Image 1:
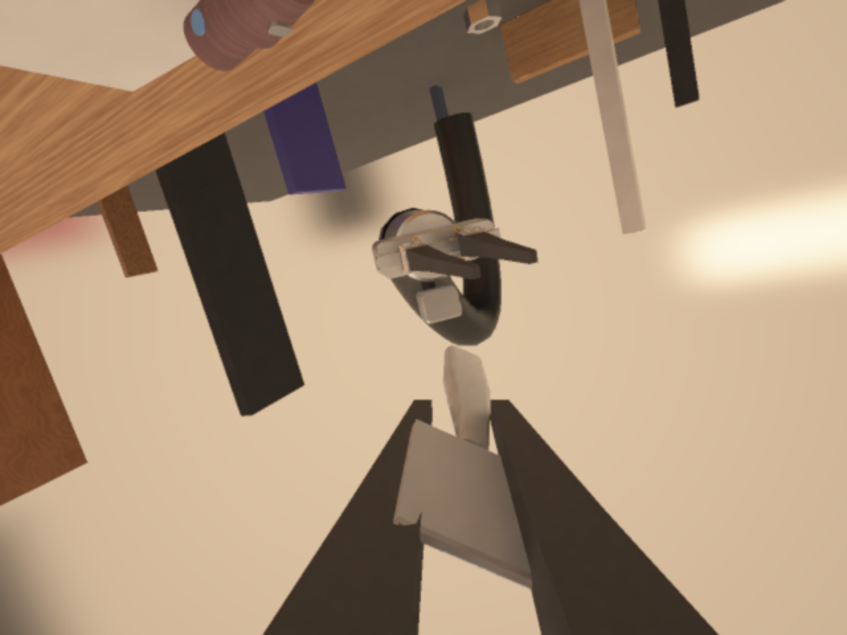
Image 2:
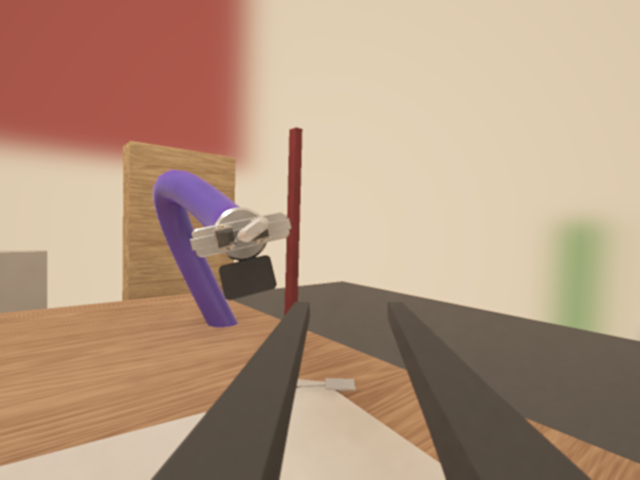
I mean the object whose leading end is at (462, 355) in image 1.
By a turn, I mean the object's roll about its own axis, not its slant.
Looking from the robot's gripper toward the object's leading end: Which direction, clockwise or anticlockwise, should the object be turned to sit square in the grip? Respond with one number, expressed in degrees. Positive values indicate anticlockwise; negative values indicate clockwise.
24
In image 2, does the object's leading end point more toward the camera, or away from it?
Toward
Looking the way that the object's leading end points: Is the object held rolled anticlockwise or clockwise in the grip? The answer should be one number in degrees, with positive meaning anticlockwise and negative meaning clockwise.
-24
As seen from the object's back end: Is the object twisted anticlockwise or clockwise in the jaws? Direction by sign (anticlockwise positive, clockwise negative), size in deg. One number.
-24
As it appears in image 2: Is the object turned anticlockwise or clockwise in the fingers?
Anticlockwise
